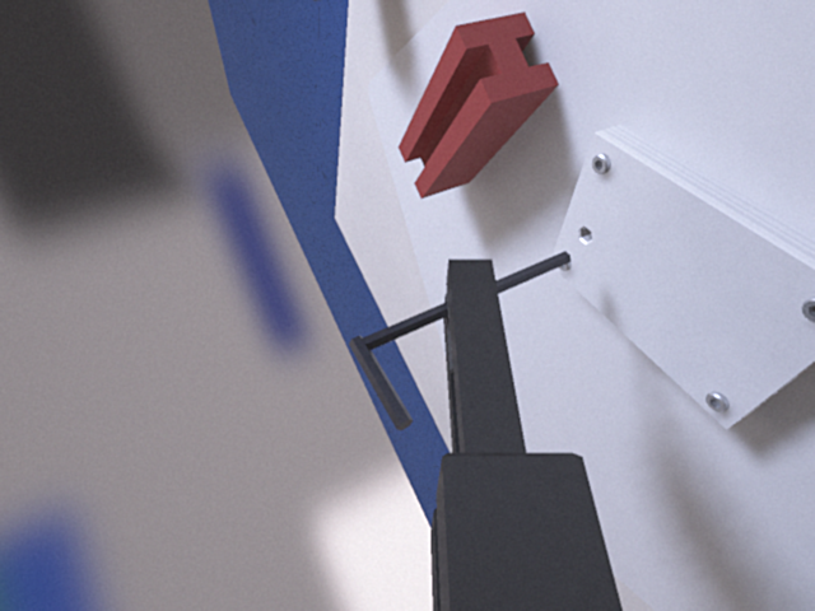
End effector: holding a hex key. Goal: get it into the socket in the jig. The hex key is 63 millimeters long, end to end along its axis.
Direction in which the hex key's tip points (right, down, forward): [0.88, -0.37, 0.31]

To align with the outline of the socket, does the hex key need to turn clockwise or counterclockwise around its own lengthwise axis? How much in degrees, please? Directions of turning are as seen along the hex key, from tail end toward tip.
Hard to tell from this view: probably between 23° clockwise and 8° counterclockwise. I'd look again from closer, or from another side.
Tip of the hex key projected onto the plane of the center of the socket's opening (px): [594, 245]
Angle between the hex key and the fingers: 61°
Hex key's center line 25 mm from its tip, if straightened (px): [491, 289]
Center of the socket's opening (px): [585, 235]
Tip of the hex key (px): [566, 257]
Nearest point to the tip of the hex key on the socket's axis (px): [557, 246]
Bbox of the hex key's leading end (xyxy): [562, 250, 571, 263]
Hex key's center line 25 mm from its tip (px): [491, 290]
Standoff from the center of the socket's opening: 10.1 mm

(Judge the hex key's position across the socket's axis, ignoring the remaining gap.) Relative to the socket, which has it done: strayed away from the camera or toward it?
toward

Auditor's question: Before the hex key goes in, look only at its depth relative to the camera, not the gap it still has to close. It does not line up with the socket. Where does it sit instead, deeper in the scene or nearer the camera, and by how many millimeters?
Nearer the camera, 1.8 mm
